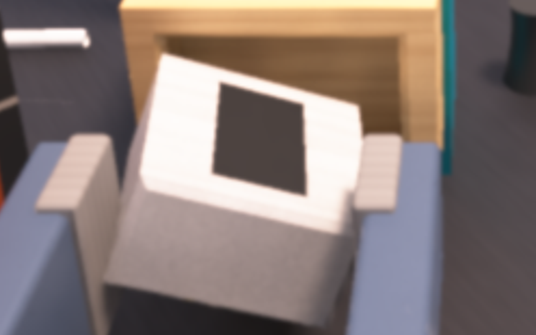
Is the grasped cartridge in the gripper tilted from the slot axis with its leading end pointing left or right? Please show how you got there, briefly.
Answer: Leading end at [245, 123]
30 mm back along its center line: [240, 228]
If it were straight, that would be at [209, 236]
The difference has a component of 27.3 px right
At about 6.75 px/mm, that's 27.3 / 6.75 = 4.0 mm
Its tail end leans asin(4.0 / 30) = 8° that way, so its leading end points left
Answer: left
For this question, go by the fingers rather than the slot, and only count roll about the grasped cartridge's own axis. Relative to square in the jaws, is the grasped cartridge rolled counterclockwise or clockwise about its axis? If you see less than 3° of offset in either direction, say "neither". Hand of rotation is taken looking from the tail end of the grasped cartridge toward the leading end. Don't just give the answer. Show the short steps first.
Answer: Across its leading end, its midline runs from [154, 100] to [331, 146]
Square in the fingers, that would run from [151, 131] to [336, 116]
So it's rolled about 22° clockwise
Answer: clockwise
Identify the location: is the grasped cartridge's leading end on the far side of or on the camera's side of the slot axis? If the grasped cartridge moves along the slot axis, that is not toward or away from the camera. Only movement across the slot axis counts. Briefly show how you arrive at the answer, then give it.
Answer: Leading end at [245, 123], slot at [285, 104]
Gap along the axis ≈ 4.1 mm
Pushed straight in, it lands at [249, 110]
Its miss has a component of 16.1 px away from the camera
Scale that way ≈ 4.76 px/mm
Offset = 16.1 / 4.76 = 3.4 mm
Answer: far side
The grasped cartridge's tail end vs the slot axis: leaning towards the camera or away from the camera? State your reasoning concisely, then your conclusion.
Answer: Leading end at [245, 123]
30 mm back along its center line: [240, 228]
If it were straight, that would be at [209, 236]
The difference has a component of 13.6 px towards the camera
At about 5.26 px/mm, that's 13.6 / 5.26 = 2.6 mm
Its tail end leans asin(2.6 / 30) = 5° that way, so its leading end points away from the camera
Answer: towards
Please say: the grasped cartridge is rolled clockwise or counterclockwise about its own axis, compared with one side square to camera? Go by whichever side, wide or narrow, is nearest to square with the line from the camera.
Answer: clockwise
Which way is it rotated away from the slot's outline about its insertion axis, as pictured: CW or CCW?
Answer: CW
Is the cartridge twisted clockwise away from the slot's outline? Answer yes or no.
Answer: Yes
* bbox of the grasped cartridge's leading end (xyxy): [141, 59, 347, 184]
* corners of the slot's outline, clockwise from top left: [163, 41], [397, 41], [402, 163], [179, 163]
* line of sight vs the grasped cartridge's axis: 31°
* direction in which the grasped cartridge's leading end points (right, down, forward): [-0.16, -0.40, 0.90]
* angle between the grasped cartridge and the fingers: 9°
